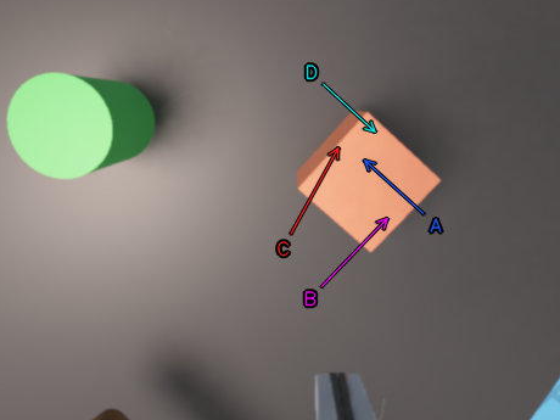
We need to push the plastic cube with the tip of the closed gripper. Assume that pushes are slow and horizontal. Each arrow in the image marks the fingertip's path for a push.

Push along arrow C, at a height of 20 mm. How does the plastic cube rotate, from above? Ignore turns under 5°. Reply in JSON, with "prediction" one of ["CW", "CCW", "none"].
{"prediction": "CW"}
